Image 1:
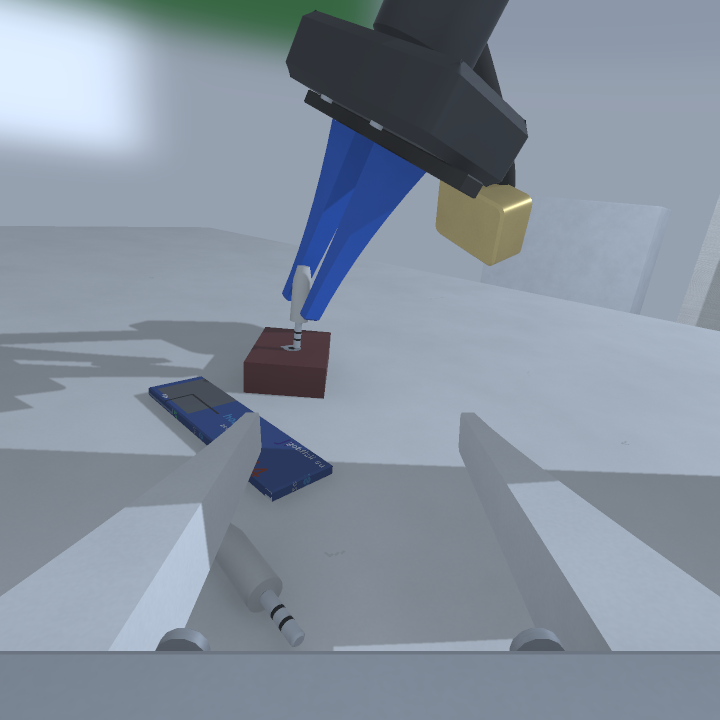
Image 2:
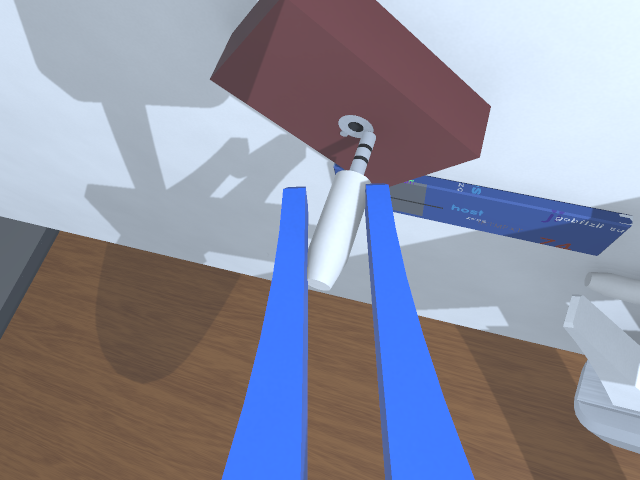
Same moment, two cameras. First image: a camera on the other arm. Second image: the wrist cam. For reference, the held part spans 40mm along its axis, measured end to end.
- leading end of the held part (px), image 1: [296, 348]
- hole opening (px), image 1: [292, 348]
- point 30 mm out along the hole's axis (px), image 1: [294, 289]
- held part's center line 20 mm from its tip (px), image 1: [299, 308]
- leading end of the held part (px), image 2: [369, 134]
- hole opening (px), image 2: [355, 126]
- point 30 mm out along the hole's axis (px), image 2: [319, 235]
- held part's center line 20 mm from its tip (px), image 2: [345, 203]
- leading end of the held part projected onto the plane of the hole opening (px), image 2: [371, 130]
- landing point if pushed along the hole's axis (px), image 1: [296, 350]
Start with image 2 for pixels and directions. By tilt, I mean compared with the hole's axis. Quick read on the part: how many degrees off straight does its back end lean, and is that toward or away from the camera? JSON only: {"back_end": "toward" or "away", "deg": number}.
{"back_end": "toward", "deg": 3}
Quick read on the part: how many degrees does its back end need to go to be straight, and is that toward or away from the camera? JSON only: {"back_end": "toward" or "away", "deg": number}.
{"back_end": "away", "deg": 3}
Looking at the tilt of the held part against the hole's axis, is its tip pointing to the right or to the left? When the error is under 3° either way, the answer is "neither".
neither
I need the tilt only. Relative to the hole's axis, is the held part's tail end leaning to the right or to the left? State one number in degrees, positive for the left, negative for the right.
1
